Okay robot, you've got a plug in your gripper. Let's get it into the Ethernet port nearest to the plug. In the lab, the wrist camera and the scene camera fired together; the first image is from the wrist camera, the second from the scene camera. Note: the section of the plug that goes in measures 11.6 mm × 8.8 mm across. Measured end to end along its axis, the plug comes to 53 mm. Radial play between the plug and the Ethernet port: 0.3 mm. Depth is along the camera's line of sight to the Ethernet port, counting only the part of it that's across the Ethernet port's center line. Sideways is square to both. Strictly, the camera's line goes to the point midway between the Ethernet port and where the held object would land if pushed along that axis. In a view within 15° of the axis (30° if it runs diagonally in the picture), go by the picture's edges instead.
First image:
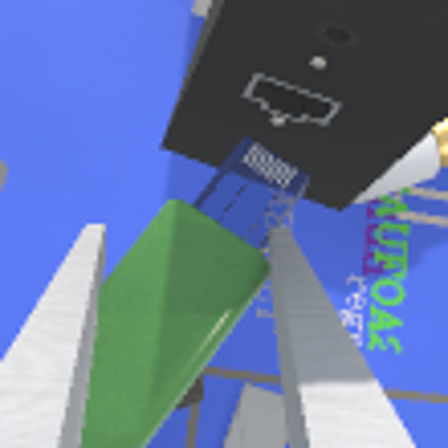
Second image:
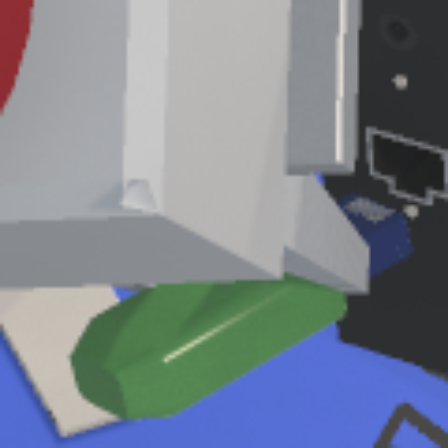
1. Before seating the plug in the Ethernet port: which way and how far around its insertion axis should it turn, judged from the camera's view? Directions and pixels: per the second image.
clockwise 9°

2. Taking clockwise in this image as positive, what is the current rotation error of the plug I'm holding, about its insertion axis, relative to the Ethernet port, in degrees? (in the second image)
-9°

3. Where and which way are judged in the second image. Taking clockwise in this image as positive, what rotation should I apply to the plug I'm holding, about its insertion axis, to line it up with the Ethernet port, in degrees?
+9°

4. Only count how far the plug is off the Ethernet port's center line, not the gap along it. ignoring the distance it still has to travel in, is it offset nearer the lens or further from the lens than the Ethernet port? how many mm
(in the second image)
further from the lens, 2.8 mm

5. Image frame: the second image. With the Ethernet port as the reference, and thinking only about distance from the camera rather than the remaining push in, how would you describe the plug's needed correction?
Closer to the camera

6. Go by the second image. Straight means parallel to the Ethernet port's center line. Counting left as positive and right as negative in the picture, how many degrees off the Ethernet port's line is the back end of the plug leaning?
15°

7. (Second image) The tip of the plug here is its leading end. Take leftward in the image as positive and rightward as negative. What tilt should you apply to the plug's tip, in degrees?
15°

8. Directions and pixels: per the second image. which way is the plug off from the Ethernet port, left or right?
right

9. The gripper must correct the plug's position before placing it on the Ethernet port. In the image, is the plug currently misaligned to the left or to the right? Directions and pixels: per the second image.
To the right

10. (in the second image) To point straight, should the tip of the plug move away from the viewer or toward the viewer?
away
